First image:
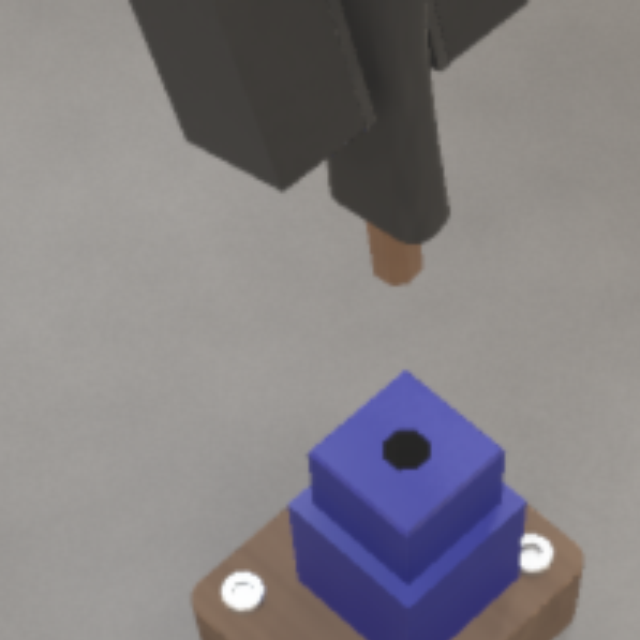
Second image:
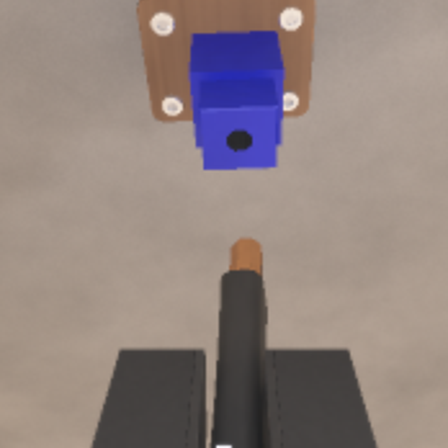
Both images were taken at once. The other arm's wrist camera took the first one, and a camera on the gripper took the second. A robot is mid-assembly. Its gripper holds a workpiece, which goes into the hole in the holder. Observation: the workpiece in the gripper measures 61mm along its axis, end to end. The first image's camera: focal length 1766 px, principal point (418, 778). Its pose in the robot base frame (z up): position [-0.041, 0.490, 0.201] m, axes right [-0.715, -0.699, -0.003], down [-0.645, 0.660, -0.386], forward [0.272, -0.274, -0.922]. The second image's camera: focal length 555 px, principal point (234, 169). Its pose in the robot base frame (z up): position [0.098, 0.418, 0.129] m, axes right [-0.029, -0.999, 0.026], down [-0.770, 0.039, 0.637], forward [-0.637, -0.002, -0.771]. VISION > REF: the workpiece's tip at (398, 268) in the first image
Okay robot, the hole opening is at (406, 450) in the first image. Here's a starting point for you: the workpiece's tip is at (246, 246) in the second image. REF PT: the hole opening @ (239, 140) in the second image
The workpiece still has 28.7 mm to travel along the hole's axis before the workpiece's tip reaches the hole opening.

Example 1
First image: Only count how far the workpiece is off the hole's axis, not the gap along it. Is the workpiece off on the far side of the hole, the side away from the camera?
Yes

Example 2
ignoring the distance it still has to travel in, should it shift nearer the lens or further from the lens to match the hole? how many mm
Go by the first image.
nearer the lens, 1 mm

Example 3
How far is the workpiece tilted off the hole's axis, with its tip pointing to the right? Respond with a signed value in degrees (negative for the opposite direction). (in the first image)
4

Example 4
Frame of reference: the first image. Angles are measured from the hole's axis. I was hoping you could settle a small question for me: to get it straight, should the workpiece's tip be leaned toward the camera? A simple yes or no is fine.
Yes

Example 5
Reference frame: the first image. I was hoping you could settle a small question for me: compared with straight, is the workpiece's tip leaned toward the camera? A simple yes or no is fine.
No

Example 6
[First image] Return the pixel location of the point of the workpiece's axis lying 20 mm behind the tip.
(378, 115)

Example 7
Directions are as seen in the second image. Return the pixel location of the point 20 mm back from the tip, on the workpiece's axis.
(241, 361)

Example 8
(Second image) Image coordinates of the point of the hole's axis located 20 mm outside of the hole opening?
(243, 212)

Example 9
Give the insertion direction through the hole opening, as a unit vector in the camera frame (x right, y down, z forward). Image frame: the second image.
[-0.03, -0.64, 0.77]

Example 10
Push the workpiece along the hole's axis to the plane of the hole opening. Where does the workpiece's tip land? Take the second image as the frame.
(240, 136)

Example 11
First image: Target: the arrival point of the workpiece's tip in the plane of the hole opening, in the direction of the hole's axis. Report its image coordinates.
(401, 443)
